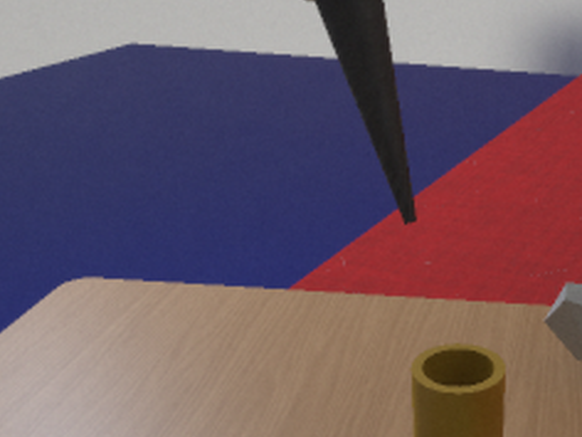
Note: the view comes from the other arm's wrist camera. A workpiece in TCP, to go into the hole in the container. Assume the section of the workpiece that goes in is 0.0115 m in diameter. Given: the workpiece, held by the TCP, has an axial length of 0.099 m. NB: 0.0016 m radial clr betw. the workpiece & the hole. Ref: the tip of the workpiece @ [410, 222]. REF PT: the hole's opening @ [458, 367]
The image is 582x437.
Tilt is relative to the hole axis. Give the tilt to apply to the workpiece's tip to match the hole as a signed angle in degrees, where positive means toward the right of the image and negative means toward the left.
-14°
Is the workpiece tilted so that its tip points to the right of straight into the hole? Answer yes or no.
yes
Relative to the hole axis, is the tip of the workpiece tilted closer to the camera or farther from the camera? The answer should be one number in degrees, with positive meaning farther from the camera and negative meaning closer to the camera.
-11
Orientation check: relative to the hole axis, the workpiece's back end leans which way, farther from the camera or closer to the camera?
Farther
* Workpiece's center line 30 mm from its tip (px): [363, 49]
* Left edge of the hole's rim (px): [422, 367]
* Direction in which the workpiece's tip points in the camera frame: [0.27, 0.90, 0.34]
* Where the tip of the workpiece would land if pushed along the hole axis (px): [415, 374]
